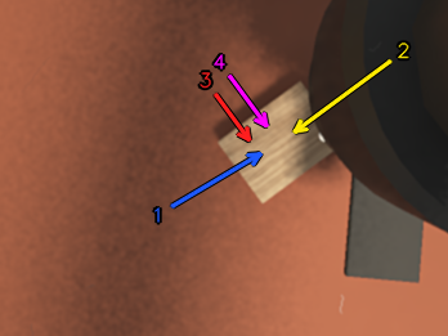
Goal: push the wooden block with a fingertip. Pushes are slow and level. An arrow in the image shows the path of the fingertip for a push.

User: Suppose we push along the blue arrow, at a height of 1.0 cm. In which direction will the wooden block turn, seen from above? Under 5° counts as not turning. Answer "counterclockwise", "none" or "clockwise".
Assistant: none
